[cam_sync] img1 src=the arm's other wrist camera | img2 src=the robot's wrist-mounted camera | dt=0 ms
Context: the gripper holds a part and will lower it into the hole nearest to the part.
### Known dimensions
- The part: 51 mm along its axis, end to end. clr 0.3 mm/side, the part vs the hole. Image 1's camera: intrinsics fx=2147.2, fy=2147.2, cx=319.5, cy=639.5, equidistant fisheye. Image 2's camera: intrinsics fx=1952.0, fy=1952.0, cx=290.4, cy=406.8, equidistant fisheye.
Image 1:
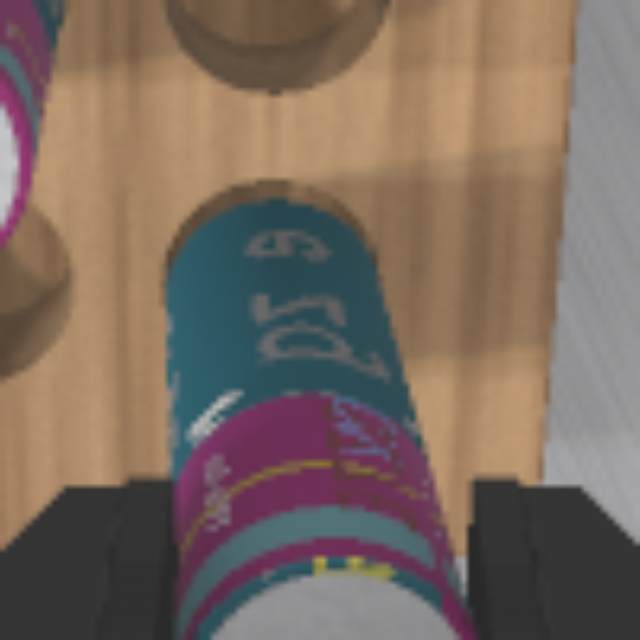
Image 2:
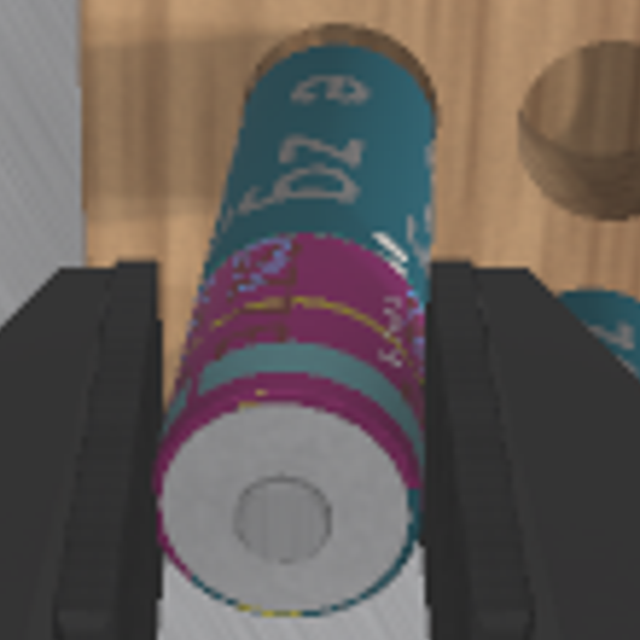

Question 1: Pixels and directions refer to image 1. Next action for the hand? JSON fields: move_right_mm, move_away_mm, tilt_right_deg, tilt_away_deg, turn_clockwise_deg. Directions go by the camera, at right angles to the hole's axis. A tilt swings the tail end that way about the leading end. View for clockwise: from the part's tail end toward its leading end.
{"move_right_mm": 0.0, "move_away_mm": 0.1, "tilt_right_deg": 0, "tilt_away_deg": 0, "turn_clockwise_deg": 0}
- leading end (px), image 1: (272, 298)
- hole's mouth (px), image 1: (270, 282)
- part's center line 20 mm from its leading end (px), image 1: (291, 423)
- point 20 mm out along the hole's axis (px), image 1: (286, 403)
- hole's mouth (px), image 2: (340, 115)
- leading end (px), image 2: (338, 132)
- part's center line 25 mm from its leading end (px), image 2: (316, 288)
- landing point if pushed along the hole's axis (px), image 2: (340, 116)
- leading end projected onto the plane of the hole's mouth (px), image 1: (270, 281)

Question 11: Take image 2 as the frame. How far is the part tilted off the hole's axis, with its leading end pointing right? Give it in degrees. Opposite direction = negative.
0
